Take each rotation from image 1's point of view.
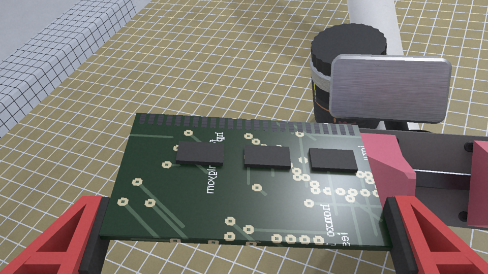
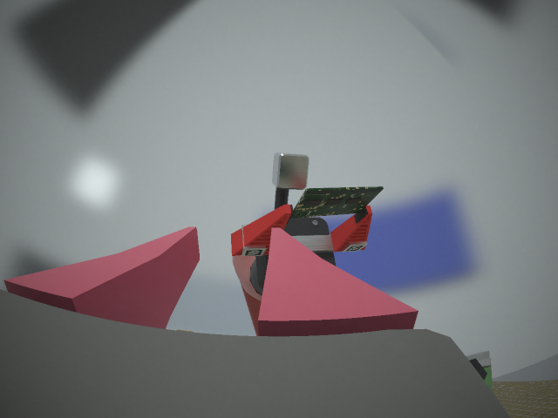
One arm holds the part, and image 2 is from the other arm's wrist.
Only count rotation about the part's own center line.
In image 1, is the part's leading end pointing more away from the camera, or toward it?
away
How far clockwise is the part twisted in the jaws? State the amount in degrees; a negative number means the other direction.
+4
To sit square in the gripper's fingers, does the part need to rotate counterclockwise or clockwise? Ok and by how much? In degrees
counterclockwise, 4 degrees
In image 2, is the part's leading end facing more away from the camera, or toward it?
toward
